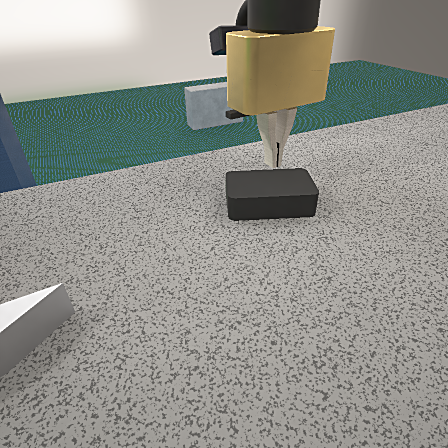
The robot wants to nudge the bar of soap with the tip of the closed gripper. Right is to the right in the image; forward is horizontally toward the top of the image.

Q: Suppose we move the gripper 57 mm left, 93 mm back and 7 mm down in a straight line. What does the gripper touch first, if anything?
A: The bar of soap
